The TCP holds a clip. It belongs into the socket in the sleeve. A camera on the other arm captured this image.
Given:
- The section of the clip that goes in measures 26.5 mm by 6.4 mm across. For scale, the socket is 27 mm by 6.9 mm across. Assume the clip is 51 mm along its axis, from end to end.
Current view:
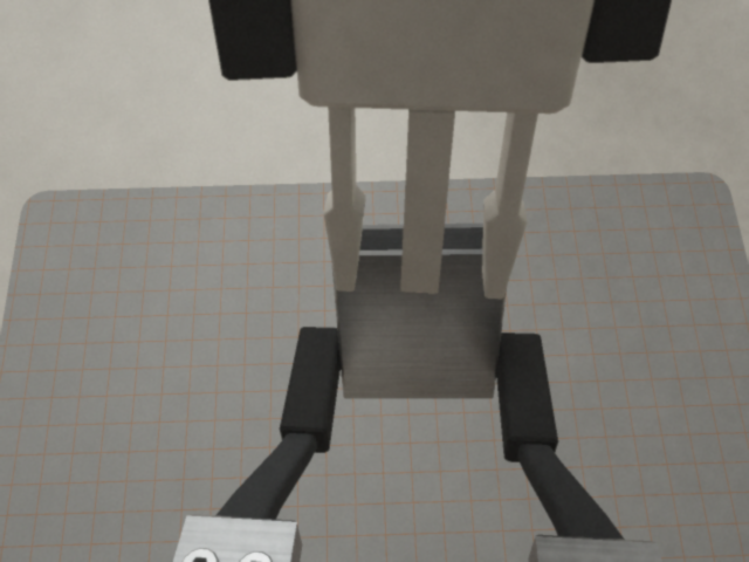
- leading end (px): (419, 280)
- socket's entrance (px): (419, 238)
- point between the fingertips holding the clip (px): (436, 60)
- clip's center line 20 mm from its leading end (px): (427, 158)
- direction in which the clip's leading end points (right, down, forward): [0.01, 0.76, 0.65]
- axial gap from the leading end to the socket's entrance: 3.7 mm
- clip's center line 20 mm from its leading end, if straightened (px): (421, 153)

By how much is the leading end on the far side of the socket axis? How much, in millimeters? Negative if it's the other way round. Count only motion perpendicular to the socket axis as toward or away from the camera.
-17.0

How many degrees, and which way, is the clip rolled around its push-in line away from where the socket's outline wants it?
3° clockwise.

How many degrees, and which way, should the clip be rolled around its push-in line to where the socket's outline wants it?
3° counterclockwise.

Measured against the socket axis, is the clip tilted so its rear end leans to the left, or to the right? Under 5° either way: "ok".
ok

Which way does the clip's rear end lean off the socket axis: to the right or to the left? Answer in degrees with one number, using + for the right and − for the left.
2

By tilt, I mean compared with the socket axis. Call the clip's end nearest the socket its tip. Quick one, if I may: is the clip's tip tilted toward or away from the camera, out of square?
Away

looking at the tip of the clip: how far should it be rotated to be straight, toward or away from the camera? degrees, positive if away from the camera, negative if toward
-4°
